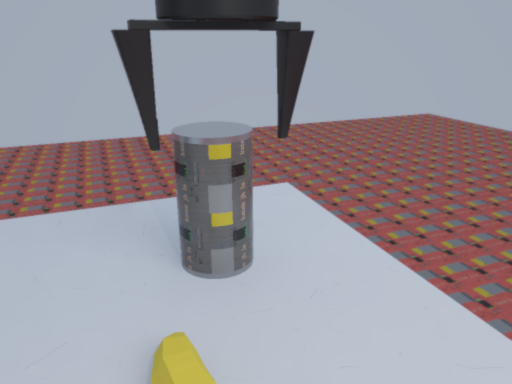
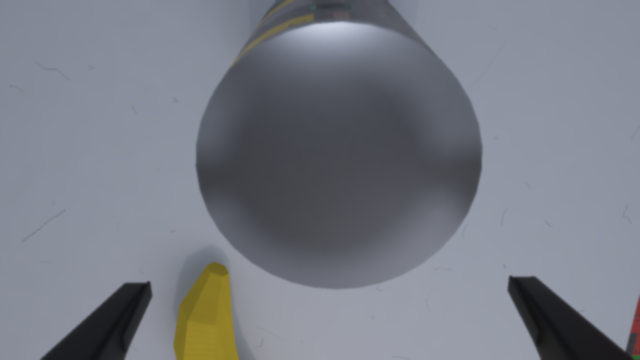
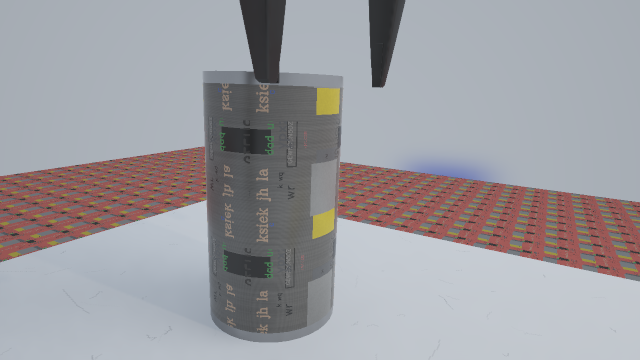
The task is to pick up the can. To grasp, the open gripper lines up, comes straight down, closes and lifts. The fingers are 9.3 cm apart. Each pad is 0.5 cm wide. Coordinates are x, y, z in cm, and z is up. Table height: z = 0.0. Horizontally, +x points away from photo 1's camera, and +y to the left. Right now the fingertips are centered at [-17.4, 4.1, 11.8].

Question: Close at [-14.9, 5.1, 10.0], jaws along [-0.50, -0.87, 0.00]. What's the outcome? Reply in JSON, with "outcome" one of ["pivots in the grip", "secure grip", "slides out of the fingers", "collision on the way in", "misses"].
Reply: {"outcome": "secure grip"}
